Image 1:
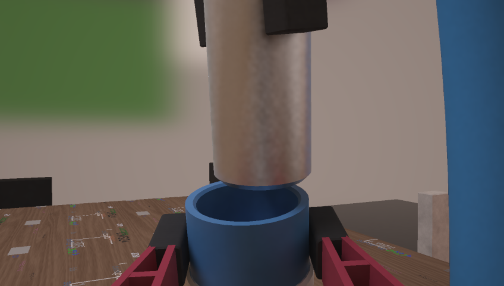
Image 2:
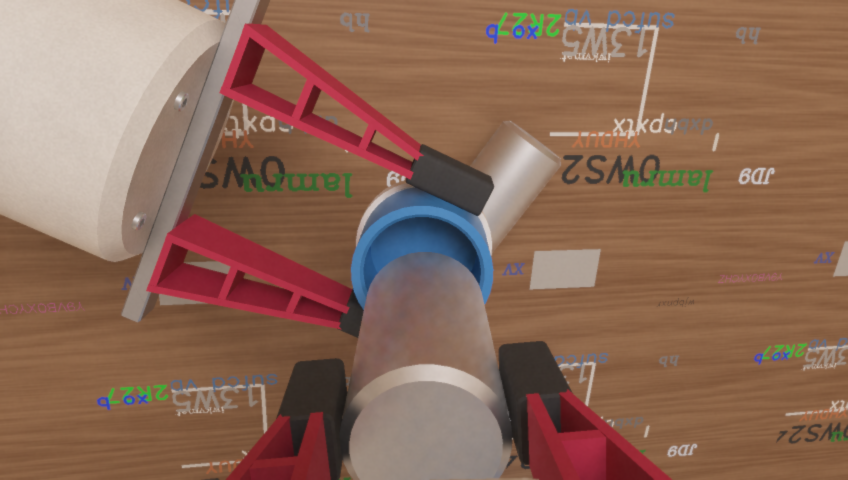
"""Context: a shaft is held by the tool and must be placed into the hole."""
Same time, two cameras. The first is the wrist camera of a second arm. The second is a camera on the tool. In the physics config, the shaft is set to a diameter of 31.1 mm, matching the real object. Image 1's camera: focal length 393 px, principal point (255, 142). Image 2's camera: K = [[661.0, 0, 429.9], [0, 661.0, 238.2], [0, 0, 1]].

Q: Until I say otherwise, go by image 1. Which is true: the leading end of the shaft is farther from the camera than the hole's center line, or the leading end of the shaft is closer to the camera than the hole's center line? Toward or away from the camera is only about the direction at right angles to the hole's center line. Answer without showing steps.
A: Farther
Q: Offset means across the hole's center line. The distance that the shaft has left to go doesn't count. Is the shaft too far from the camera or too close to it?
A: Too far from the camera, by 3.5 mm.
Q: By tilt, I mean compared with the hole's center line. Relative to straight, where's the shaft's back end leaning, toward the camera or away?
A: It's leaning away from the camera.
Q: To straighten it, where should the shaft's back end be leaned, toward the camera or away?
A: It should be leaned toward the camera.
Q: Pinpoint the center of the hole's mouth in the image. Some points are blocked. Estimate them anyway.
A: (247, 197)
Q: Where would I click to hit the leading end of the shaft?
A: (262, 176)
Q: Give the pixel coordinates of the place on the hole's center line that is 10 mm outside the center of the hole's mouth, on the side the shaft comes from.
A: (245, 167)
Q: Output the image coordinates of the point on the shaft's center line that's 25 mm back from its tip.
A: (260, 98)
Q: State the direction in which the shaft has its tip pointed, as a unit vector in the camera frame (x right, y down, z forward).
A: [0.03, 0.98, 0.22]
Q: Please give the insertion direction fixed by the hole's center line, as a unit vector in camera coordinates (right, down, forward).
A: [0.04, 0.97, 0.24]
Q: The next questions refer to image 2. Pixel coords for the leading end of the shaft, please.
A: (424, 304)
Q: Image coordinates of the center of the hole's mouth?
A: (422, 274)
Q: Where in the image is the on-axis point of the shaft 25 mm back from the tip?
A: (425, 347)
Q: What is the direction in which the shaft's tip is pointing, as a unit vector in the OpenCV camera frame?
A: [-0.01, -0.31, 0.95]
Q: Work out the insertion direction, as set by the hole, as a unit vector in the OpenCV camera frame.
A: [0.01, -0.30, 0.95]
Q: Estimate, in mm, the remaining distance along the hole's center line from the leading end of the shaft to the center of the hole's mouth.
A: 5.9 mm
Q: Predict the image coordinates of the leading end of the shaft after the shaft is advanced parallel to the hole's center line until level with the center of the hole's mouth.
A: (424, 295)
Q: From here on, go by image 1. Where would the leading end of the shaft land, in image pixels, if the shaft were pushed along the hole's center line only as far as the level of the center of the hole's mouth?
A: (263, 193)
